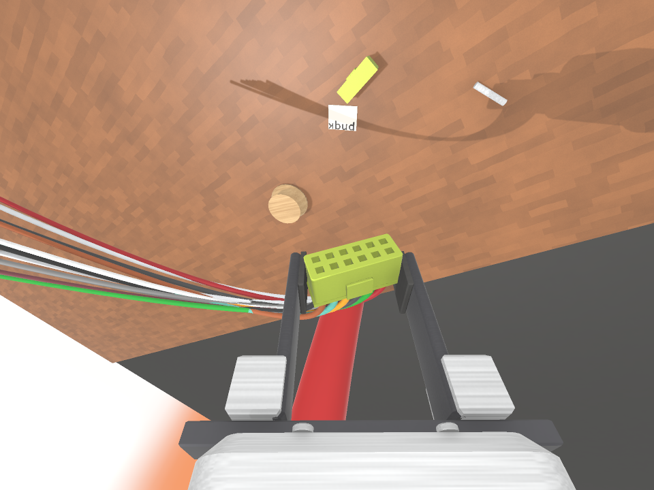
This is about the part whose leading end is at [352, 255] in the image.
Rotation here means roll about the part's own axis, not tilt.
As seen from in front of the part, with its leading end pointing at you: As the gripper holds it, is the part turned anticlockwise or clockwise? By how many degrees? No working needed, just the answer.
16.8 degrees anticlockwise

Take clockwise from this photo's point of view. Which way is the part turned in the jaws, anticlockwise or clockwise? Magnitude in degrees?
16.8 degrees anticlockwise
